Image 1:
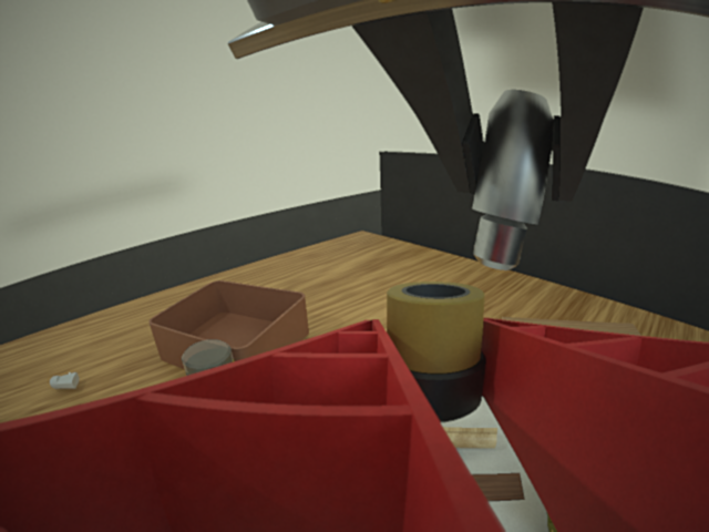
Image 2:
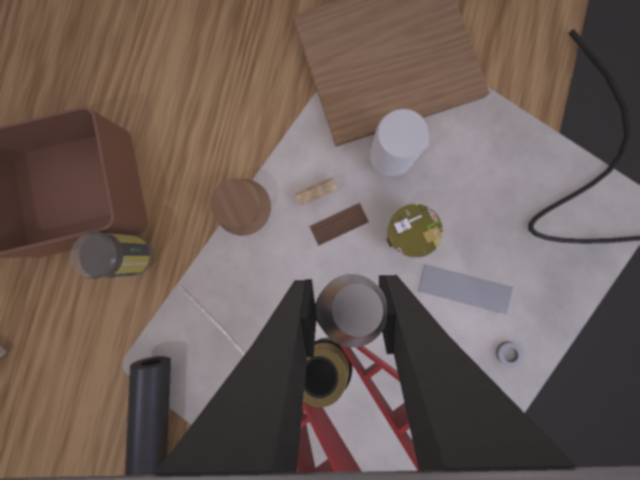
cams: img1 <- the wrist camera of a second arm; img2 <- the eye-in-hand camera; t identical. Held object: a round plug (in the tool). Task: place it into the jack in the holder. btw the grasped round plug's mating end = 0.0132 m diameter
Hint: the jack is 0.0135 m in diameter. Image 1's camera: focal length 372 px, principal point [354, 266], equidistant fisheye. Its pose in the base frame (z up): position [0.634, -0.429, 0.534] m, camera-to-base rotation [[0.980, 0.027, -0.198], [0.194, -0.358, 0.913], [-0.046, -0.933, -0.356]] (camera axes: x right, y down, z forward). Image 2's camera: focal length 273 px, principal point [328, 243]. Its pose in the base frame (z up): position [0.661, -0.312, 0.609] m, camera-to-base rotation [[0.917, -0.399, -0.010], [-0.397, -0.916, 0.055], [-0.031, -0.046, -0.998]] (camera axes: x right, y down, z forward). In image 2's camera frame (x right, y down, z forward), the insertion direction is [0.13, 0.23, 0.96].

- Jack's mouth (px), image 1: [435, 290]
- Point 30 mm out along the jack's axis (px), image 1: [436, 154]
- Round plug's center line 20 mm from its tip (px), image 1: [509, 194]
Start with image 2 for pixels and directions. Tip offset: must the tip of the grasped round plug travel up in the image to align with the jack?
No
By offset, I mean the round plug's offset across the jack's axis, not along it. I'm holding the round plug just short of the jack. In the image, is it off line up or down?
up
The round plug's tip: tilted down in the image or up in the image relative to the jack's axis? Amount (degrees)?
Up, 0.2°
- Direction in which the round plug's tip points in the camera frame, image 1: [-0.15, 0.95, 0.27]
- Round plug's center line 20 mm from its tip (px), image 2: [342, 309]
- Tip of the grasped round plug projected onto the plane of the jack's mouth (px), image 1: [493, 275]
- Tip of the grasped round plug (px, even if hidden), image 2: [336, 309]
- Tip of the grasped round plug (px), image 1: [494, 265]
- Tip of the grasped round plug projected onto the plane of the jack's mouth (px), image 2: [337, 309]
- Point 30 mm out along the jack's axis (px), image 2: [302, 401]
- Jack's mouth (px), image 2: [319, 376]
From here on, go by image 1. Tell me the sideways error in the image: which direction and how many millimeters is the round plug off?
Right, 14.4 mm
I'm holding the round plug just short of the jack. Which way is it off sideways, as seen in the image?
Right.
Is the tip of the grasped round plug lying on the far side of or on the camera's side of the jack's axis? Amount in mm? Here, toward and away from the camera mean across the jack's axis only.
Far side, 22.8 mm
